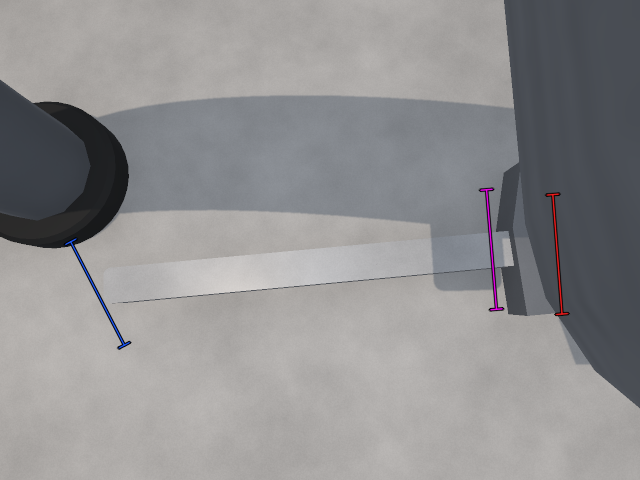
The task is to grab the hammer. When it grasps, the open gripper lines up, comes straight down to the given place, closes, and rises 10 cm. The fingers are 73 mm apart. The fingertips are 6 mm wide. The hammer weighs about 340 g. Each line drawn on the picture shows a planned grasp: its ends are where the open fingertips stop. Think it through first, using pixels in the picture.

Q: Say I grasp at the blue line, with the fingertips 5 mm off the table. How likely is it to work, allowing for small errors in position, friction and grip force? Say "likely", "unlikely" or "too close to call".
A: Open fingertips: [70, 241] and [124, 345]
Way in: clear.
Between the pads: nothing. They close 5 mm to the side of it.
Answer: unlikely
